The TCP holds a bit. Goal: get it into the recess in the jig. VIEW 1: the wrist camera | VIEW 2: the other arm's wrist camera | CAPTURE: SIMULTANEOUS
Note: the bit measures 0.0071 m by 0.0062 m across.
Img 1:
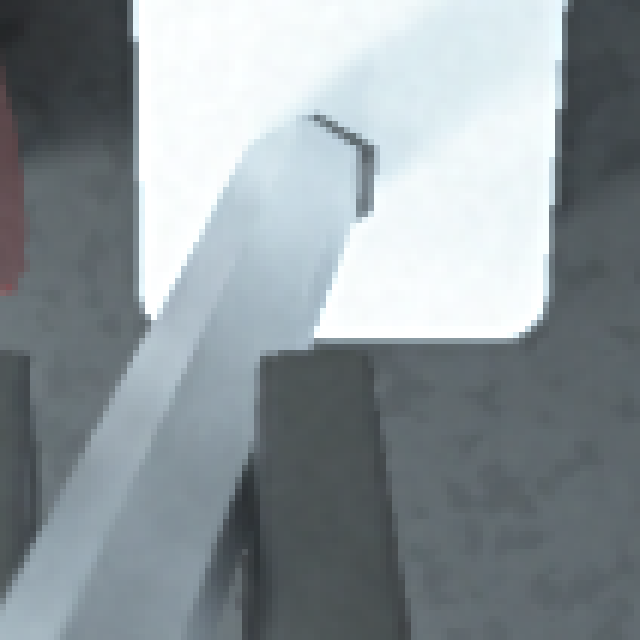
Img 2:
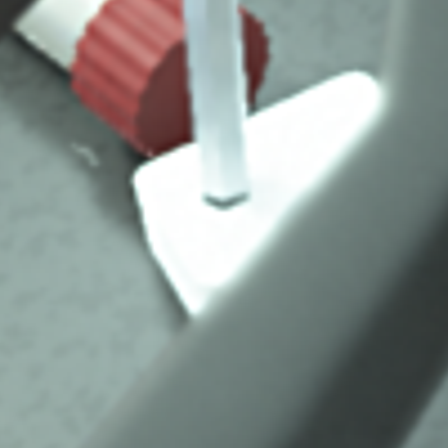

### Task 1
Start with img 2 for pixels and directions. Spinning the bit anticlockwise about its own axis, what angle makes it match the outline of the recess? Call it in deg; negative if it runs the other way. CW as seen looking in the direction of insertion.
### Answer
1

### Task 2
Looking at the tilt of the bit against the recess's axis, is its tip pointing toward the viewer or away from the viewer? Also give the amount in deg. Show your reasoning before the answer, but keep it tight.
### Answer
If it were straight, the bit would be seen about 41° from end-on
It's seen about 48° from end-on
Its back end leans 48 - 41 = 7° away from the viewer, so its tip points toward the viewer
Final answer: 7° toward

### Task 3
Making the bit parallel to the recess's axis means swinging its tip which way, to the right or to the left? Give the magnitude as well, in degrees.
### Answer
5° right
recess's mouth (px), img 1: (314, 179)
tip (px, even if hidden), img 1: (303, 176)
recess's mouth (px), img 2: (225, 191)
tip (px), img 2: (226, 183)
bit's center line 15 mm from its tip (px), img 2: (218, 96)
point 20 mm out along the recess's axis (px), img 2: (206, 89)
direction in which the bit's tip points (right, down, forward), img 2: [-0.04, 0.84, 0.55]
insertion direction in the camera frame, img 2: [0.00, 0.75, 0.66]
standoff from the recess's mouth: 0.6 mm
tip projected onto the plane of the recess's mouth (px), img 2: (226, 186)
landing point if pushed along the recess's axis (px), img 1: (303, 172)
